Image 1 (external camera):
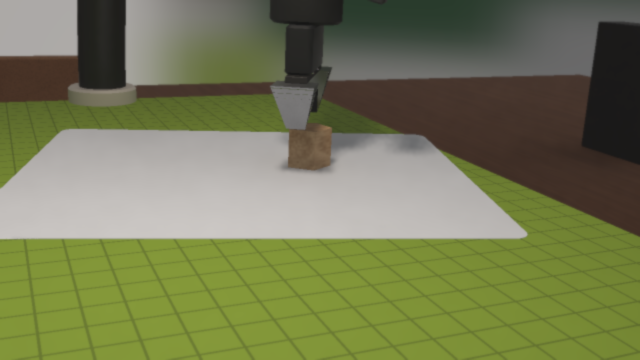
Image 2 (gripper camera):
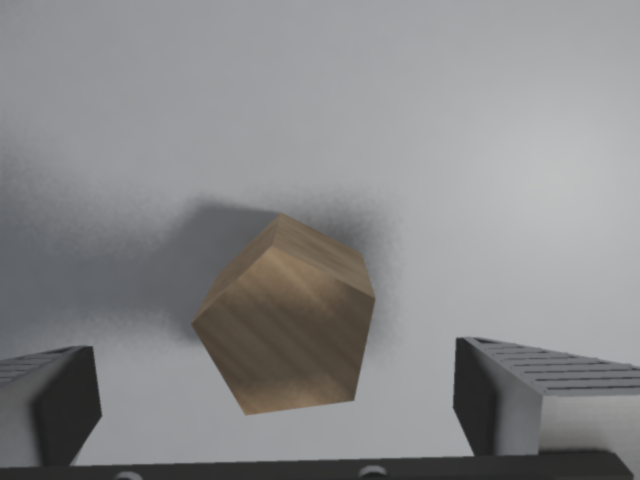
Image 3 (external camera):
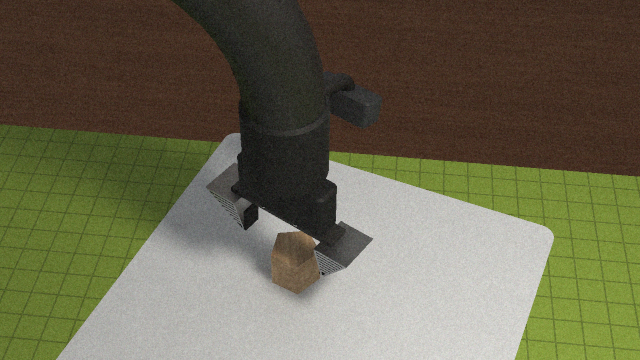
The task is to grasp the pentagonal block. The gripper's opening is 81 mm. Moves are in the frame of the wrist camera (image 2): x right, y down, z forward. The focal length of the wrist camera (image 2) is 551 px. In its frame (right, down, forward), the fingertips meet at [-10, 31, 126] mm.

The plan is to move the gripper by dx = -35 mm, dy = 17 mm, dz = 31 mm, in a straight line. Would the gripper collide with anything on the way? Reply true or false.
true
